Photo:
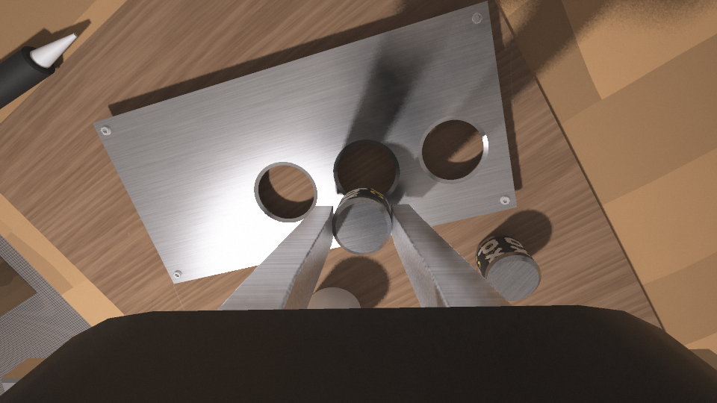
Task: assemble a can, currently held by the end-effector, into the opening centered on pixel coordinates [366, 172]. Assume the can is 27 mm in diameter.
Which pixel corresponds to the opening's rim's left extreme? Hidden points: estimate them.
(337, 168)

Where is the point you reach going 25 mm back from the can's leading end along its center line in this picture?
(361, 225)

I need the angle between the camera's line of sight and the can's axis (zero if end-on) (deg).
15°

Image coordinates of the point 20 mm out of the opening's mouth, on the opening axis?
(364, 184)

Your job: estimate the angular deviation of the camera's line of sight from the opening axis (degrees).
15°

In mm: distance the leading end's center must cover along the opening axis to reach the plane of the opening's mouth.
5.1 mm

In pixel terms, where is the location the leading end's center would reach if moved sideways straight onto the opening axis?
(365, 175)

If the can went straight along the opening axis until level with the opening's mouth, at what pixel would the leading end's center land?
(364, 208)

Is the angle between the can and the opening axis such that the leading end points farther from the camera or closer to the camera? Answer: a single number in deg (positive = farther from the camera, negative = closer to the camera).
6

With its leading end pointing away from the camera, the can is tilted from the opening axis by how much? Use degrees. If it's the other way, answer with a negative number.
6

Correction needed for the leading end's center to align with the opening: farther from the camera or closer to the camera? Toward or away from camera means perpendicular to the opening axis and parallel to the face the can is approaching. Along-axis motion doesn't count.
closer
